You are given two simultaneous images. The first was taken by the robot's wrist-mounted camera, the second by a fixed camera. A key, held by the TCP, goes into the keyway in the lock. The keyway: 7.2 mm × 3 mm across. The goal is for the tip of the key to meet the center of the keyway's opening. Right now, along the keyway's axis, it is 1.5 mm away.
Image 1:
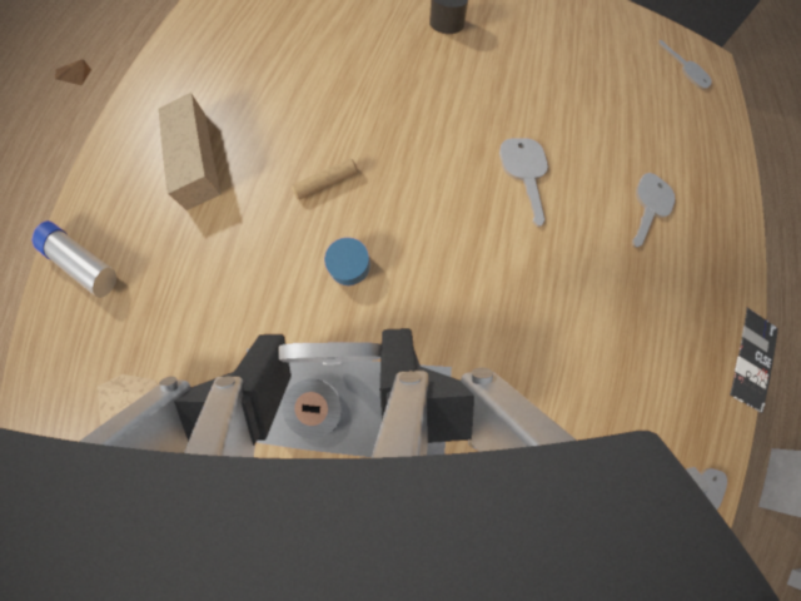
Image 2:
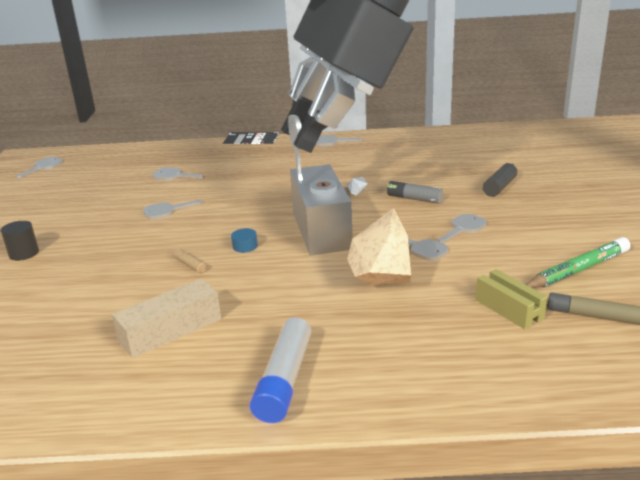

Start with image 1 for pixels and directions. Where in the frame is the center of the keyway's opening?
[311, 408]
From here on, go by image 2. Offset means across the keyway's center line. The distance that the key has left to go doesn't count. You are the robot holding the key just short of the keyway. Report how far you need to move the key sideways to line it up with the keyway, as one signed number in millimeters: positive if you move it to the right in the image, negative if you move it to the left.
+19 mm
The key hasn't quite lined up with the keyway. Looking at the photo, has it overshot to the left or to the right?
It has overshot to the left.
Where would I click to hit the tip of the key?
[300, 182]
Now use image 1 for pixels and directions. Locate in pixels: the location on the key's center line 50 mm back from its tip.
[330, 351]
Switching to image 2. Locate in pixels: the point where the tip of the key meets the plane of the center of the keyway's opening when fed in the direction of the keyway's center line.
[300, 184]
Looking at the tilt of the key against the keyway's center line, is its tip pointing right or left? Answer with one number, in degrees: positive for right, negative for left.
2
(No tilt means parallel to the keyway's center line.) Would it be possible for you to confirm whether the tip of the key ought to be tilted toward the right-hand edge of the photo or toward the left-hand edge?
It ought to be tilted toward the left-hand edge.
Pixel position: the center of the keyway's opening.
[323, 184]
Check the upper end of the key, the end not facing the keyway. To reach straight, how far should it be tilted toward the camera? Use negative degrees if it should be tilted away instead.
9°
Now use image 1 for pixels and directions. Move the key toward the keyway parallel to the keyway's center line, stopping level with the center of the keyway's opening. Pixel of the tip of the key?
[331, 361]
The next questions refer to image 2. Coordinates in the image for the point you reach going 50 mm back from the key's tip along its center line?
[294, 122]
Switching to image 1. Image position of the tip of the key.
[331, 361]
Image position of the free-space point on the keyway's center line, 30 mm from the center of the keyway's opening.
[289, 413]
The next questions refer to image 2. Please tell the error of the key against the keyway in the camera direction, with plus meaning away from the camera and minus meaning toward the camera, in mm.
+3 mm
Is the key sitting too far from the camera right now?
Yes
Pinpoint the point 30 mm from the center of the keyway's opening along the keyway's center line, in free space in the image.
[321, 150]
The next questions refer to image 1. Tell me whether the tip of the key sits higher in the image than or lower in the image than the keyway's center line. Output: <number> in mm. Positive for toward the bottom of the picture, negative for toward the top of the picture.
-18
